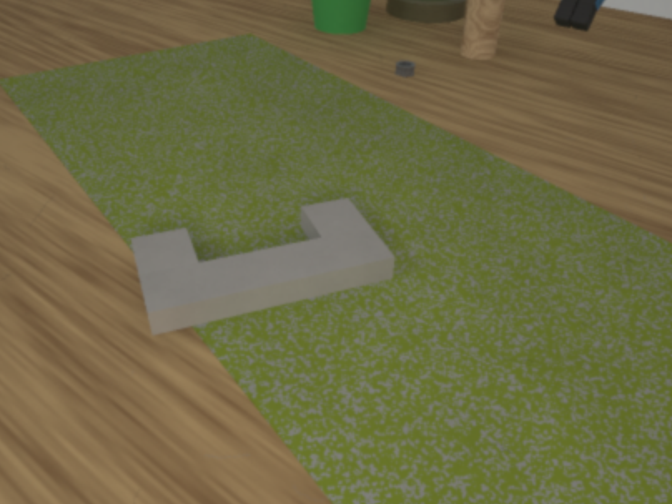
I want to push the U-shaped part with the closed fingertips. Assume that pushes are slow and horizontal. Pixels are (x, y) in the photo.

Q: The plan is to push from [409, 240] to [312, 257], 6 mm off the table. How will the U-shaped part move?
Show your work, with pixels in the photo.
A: In the photo, it goes mostly left.
The center of mass is at [264, 264].
The push's line passes through the center of mass.
Pushing left, through the center of mass, slides it with almost no turn.
Answer: It slides along with almost no turn.
